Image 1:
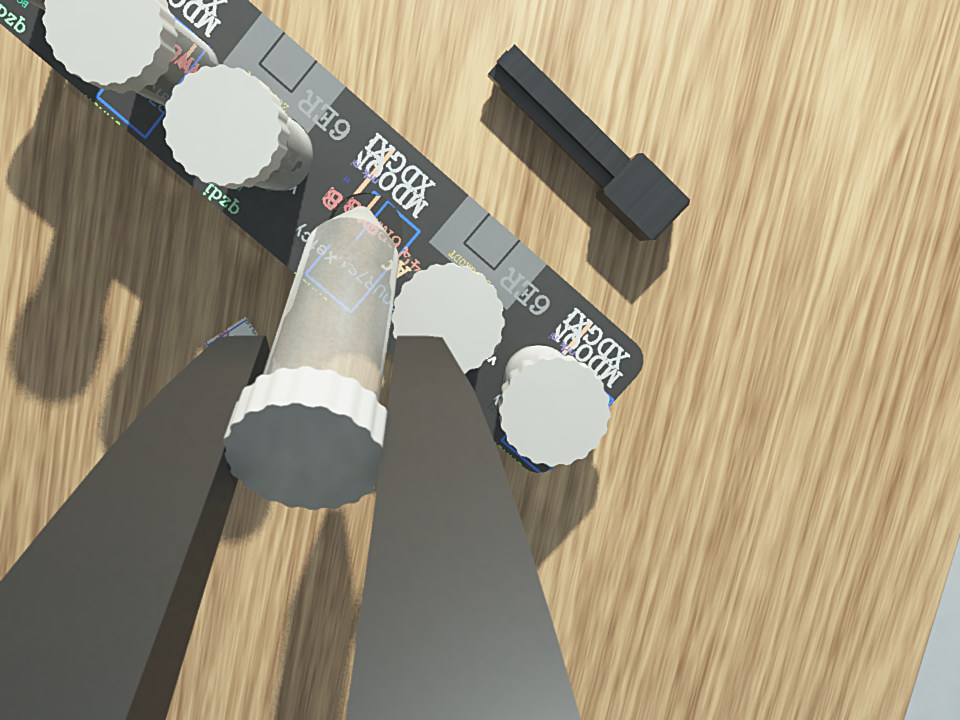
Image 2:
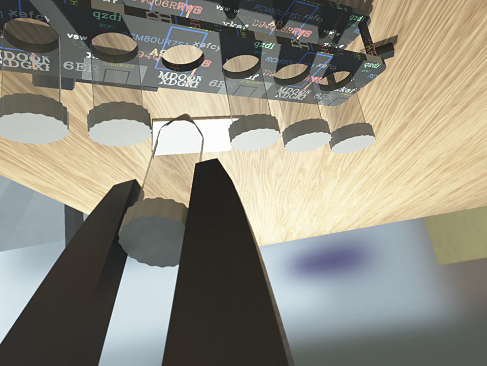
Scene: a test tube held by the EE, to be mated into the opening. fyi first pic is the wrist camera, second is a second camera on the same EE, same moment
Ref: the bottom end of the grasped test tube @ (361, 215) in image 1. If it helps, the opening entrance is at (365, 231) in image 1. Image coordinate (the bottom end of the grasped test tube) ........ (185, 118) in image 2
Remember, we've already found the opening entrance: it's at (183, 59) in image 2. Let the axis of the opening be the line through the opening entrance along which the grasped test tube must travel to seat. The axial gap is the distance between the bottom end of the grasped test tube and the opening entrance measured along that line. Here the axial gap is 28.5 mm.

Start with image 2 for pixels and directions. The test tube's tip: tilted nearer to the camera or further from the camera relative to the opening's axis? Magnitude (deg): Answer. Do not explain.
further, 31°
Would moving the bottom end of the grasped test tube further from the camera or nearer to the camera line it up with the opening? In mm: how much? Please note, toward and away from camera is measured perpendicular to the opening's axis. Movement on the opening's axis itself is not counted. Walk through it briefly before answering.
Tip at (185, 118), opening at (183, 59)
Gap along the axis ≈ 28.5 mm
Pushed straight in, it lands at (178, 64)
Its miss has a component of 4.6 px further from the camera
Scale that way ≈ 1.34 px/mm
Offset = 4.6 / 1.34 = 3.4 mm
Answer: nearer, 3.4 mm
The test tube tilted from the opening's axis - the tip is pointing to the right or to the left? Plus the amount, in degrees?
right, 10°
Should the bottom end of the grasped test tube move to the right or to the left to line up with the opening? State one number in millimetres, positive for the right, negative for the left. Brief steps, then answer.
Tip at (185, 118), opening at (183, 59)
Gap along the axis ≈ 28.5 mm
Pushed straight in, it lands at (178, 64)
Its miss has a component of 5.4 px to the left
Scale that way ≈ 2.16 px/mm
Offset = 5.4 / 2.16 = 2.5 mm
Answer: 2.5
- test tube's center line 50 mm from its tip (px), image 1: (327, 363)
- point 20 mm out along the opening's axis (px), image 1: (352, 228)
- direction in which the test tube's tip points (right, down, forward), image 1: [0.00, -0.65, 0.76]
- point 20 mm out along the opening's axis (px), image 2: (188, 96)
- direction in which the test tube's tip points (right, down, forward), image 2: [0.00, -0.65, 0.76]
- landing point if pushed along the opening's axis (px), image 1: (378, 221)
